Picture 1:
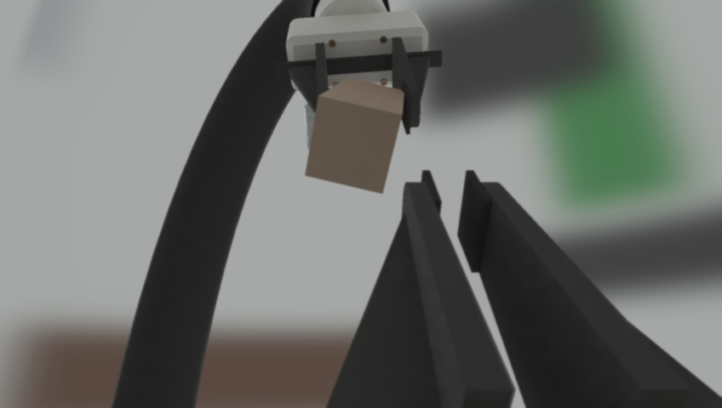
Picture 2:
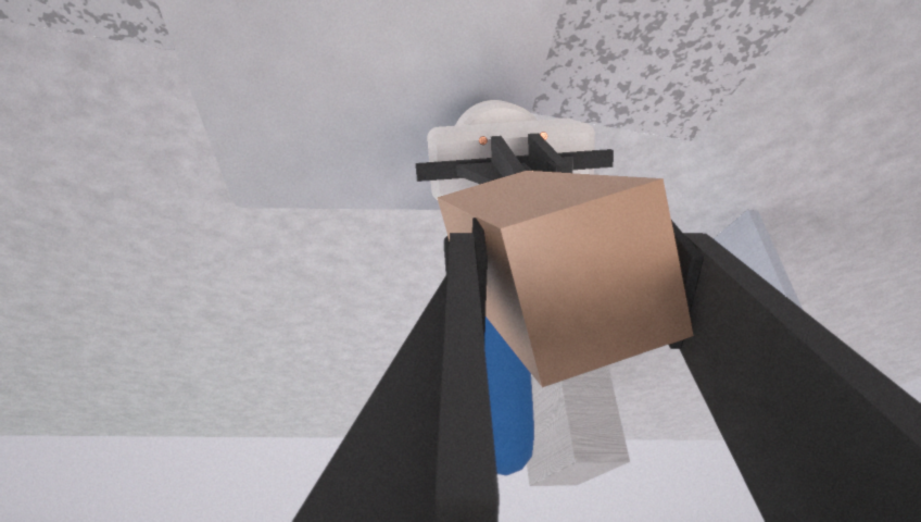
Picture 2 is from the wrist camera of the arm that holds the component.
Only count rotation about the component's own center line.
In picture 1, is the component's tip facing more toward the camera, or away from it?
toward

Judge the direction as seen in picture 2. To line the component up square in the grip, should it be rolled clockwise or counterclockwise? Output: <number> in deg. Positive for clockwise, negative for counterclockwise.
16
